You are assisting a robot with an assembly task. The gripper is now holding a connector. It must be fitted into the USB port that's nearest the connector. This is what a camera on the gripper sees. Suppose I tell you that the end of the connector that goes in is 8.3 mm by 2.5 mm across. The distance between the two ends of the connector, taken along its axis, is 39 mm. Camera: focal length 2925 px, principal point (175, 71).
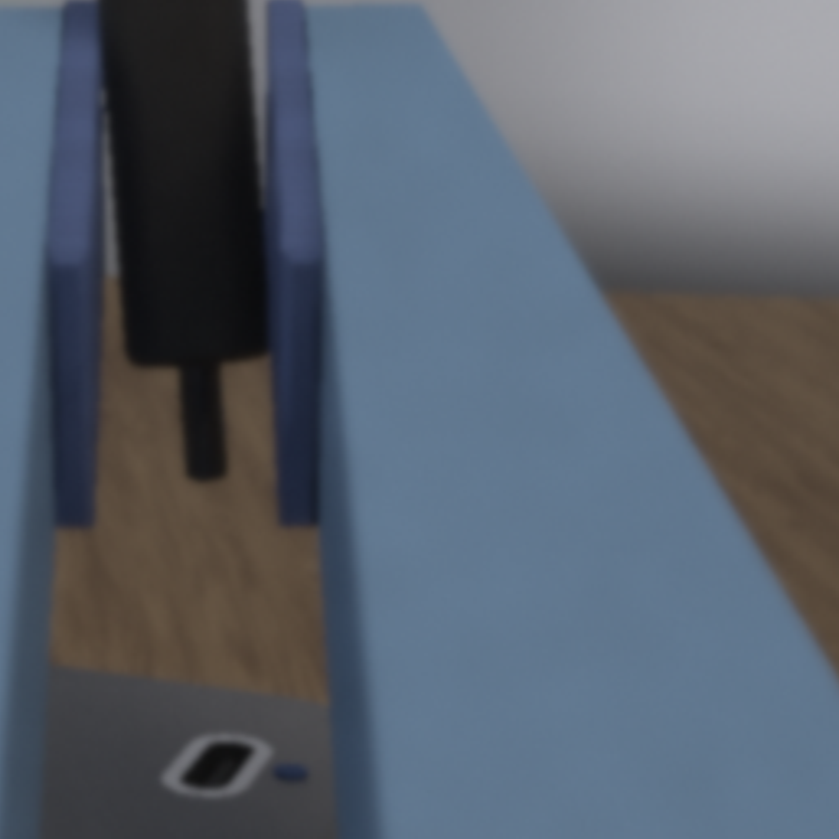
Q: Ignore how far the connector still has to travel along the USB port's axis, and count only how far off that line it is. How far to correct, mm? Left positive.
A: -1.6 mm
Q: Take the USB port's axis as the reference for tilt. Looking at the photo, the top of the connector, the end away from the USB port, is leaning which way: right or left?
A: left
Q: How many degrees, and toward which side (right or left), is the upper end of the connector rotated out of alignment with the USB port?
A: 7.0° to the left
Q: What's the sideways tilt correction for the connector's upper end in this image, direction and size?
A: Right, 7.0°
